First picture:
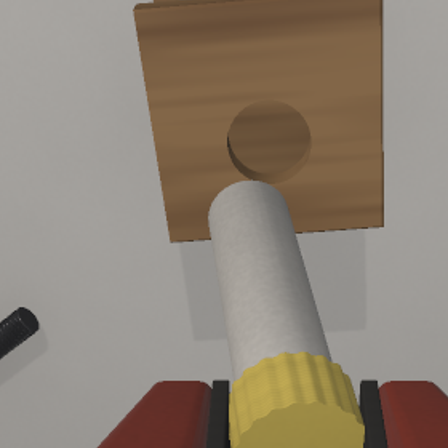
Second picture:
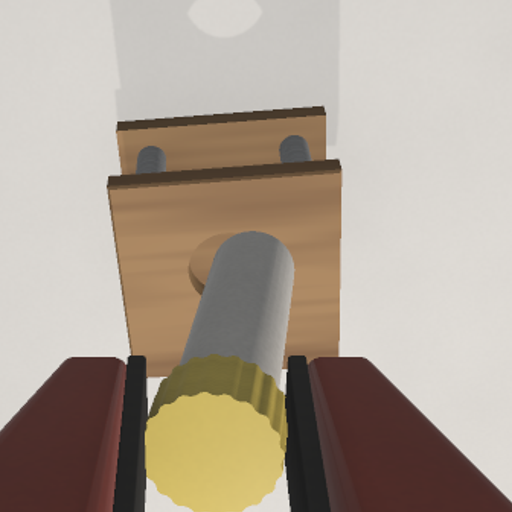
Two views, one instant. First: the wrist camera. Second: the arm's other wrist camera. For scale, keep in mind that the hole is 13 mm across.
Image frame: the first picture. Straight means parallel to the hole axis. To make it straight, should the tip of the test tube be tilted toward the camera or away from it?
The tip should be tilted 6° away from the camera.

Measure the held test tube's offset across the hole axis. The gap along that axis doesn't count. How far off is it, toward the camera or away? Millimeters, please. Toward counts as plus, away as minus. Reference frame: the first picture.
-6.7 mm

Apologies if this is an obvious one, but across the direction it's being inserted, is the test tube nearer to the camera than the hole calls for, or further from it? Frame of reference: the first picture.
further

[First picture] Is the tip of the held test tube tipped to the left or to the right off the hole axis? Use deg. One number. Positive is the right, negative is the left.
-8

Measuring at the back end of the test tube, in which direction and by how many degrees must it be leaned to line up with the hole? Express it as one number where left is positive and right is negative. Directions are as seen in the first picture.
+8°
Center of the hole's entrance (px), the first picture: [269, 143]
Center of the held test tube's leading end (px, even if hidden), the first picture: [247, 214]
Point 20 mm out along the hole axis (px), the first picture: [268, 193]
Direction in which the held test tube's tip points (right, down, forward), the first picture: [-0.14, -0.69, 0.71]
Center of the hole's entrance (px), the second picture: [229, 269]
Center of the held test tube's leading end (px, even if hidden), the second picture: [253, 267]
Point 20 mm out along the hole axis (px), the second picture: [232, 338]
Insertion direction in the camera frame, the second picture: [0.00, -0.62, 0.78]
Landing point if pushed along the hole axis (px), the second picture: [250, 231]
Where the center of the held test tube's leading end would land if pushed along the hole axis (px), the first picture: [249, 184]

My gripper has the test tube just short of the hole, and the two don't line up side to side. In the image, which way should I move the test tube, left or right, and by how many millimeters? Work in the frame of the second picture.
Left, 3.8 mm

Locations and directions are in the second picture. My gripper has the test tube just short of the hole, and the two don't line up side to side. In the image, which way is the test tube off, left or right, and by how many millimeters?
Right, 3.8 mm
